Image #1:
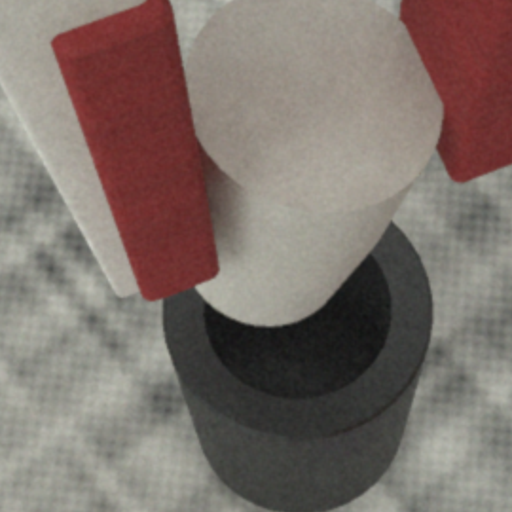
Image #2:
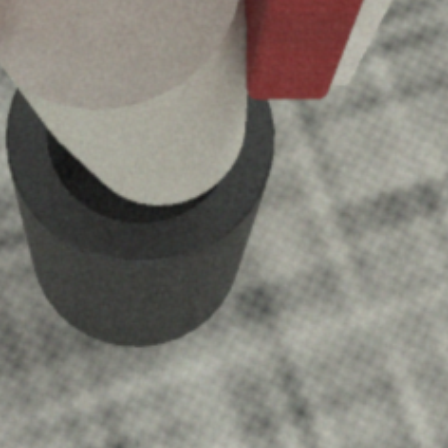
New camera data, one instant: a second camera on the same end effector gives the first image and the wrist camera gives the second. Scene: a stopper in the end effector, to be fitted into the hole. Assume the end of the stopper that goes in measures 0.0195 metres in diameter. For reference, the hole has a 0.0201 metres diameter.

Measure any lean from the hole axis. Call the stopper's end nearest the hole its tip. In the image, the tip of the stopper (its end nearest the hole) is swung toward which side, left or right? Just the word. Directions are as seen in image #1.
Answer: left
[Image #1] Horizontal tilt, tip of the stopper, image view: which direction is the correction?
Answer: Right
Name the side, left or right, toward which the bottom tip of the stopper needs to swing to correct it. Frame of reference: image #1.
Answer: right
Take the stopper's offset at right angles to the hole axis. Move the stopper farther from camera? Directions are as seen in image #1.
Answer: No
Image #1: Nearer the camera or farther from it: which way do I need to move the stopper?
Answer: Nearer the camera.
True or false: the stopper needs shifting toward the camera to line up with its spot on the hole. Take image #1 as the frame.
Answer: True
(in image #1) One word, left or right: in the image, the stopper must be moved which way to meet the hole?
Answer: right
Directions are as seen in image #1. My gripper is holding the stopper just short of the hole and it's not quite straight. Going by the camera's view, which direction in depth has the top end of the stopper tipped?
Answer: Away from the camera
